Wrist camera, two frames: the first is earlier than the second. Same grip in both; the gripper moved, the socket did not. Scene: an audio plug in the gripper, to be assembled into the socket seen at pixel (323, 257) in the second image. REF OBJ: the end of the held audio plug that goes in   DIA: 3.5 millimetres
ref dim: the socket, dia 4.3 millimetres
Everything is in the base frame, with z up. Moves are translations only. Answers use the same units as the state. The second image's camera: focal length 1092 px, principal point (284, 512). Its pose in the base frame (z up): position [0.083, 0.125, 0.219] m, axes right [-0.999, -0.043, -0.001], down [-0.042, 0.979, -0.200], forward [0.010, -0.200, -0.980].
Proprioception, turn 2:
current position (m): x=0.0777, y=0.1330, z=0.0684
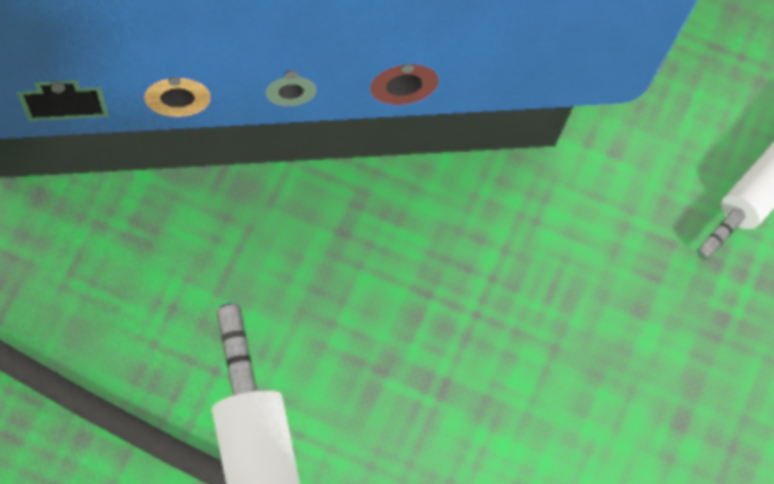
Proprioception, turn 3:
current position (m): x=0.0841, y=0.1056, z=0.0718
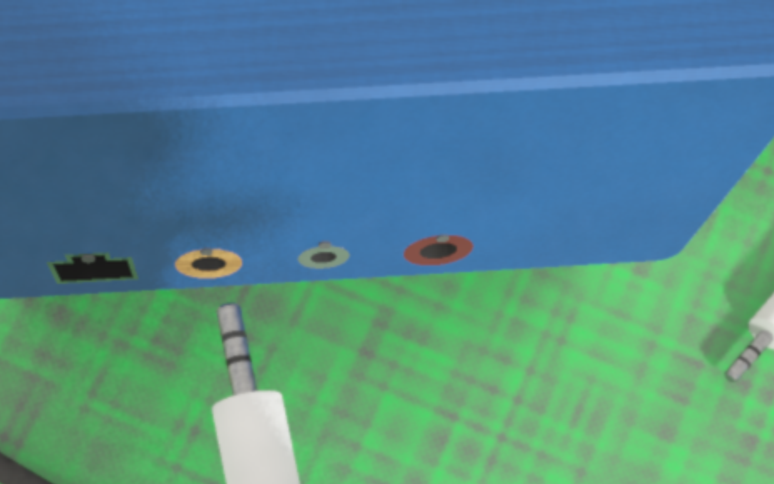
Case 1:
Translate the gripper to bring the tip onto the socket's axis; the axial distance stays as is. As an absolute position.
x=0.0689, y=0.1040, z=0.0492
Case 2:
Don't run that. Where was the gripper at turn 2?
x=0.0777, y=0.1330, z=0.0684
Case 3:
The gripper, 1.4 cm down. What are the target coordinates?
x=0.0841, y=0.1056, z=0.0578
